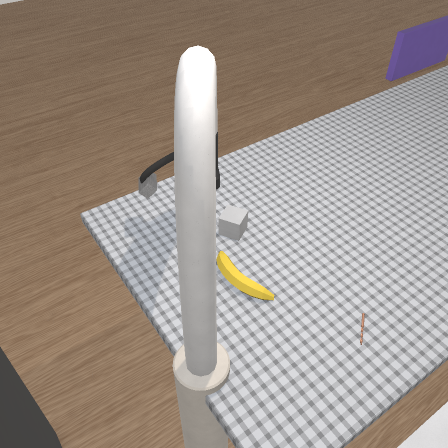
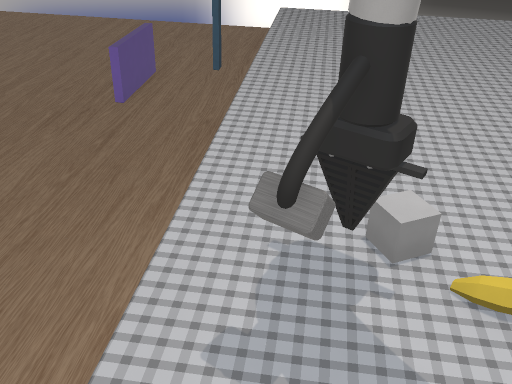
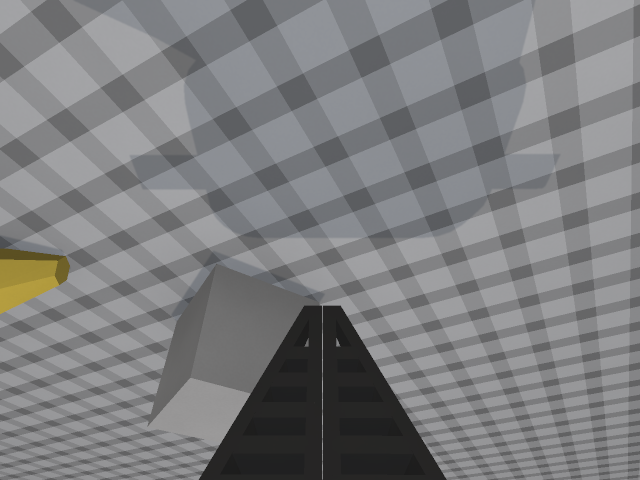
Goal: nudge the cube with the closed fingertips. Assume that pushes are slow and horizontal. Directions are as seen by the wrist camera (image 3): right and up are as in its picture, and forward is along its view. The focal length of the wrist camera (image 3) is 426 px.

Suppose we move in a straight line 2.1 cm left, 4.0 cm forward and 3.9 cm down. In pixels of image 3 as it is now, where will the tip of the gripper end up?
(266, 398)

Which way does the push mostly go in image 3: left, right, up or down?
down

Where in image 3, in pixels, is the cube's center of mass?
(238, 360)

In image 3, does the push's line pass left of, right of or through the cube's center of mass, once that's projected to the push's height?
Right of it

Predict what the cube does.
It slides, and turns clockwise by about 20° (seen from above).
